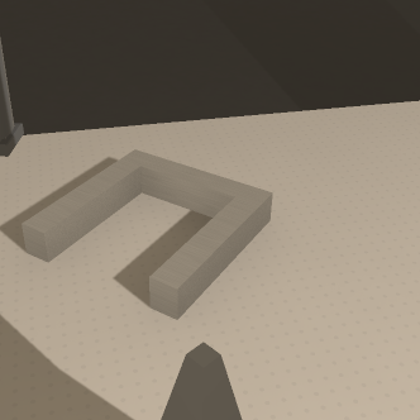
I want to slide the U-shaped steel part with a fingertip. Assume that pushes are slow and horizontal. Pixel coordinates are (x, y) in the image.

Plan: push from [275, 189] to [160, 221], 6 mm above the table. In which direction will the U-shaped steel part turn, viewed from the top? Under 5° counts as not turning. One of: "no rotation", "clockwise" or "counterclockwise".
no rotation
